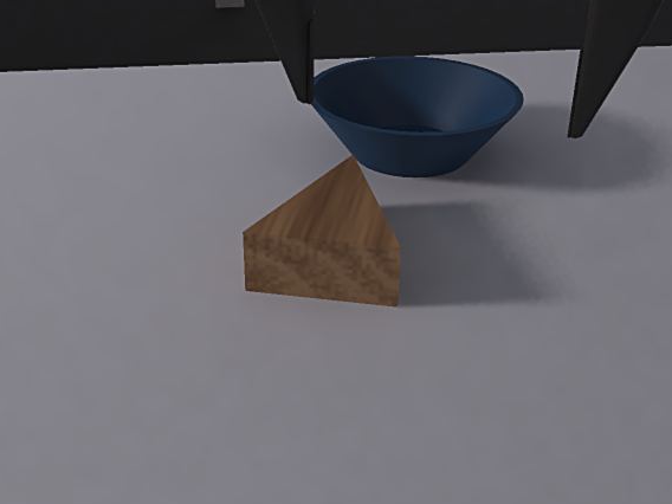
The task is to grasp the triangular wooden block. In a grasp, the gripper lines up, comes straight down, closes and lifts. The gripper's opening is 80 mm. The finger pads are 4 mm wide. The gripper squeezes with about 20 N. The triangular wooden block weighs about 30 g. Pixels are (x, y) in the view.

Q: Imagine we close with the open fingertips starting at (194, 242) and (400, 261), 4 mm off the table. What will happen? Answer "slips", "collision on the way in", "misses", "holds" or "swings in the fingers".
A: holds
